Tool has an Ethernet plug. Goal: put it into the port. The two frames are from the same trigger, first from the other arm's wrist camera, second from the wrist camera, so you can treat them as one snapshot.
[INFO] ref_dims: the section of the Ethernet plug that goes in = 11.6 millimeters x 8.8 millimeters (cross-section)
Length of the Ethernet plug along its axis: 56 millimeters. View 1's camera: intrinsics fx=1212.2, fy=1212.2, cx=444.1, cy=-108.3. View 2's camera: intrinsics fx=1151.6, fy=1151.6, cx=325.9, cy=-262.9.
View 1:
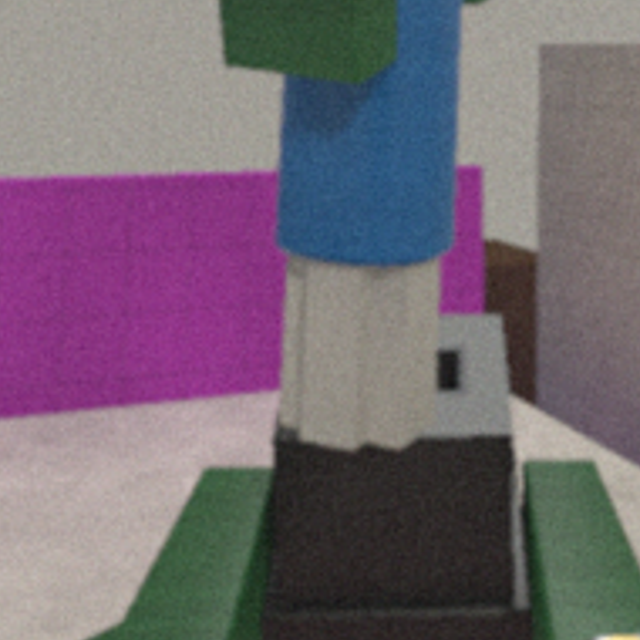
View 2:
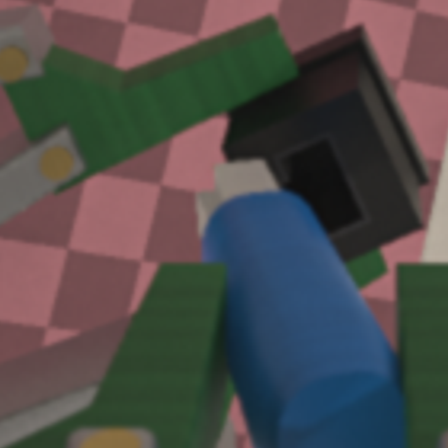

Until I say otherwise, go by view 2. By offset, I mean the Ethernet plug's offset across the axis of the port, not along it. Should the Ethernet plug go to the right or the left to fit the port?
It should go to the right.
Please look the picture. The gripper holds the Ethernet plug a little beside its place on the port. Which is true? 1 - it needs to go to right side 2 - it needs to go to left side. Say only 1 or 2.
1
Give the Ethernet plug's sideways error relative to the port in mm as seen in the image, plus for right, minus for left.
-10.7 mm
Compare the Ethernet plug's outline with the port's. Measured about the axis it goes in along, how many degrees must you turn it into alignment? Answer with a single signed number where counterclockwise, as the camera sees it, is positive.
+24 degrees
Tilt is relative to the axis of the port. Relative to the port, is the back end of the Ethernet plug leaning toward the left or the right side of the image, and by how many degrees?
Toward the right side, 14 degrees
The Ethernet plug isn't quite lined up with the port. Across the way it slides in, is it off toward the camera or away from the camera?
away
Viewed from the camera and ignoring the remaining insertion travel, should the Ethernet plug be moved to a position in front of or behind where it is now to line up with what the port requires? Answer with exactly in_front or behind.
in_front
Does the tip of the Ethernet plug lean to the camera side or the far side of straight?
It leans to the far side, by 6°.
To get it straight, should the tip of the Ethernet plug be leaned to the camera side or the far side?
Lean it 6° to the camera side.
